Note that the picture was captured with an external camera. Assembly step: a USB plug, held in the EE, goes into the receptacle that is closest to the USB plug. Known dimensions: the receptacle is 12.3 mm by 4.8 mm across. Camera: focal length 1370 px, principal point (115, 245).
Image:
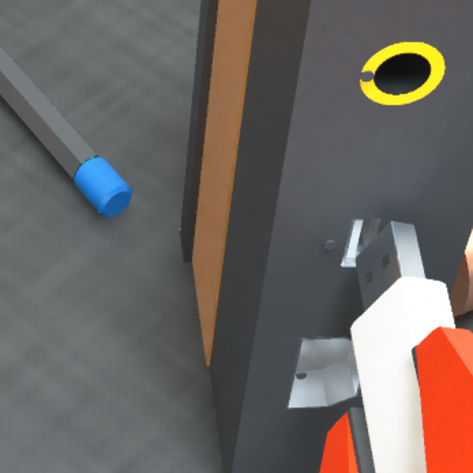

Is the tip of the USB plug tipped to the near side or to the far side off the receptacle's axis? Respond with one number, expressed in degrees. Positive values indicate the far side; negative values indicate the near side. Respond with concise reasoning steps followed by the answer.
If it were straight, the USB plug would be seen about 52° from end-on
It's seen about 59° from end-on
Its rear end leans 59 - 52 = 7° to the far side, so its tip points to the near side
Final answer: -7
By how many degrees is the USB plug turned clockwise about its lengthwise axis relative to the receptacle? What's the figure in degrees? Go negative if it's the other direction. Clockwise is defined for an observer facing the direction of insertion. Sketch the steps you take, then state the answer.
Across its tip, its midline runs from (371, 239) to (395, 243)
Matched to the receptacle, that would run from (370, 241) to (397, 240)
So it's rolled about 19° clockwise
Final answer: 19
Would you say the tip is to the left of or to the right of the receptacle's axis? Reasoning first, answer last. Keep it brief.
Tip at (383, 241), receptacle at (360, 242)
Gap along the axis ≈ 2.4 mm
Pushed straight in, it lands at (380, 230)
Its miss has a component of 22.5 px right
Scale that way ≈ 6.15 px/mm
Offset = 22.5 / 6.15 = 3.7 mm
Final answer: Right
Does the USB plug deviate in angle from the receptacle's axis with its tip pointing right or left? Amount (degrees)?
3° right
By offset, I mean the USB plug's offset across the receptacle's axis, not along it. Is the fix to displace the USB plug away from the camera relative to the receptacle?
Yes
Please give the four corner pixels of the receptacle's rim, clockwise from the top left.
(352, 218), (381, 217), (368, 265), (341, 266)
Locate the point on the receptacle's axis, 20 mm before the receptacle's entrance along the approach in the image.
(384, 339)
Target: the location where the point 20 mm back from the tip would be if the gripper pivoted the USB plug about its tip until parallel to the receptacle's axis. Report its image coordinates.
(408, 339)
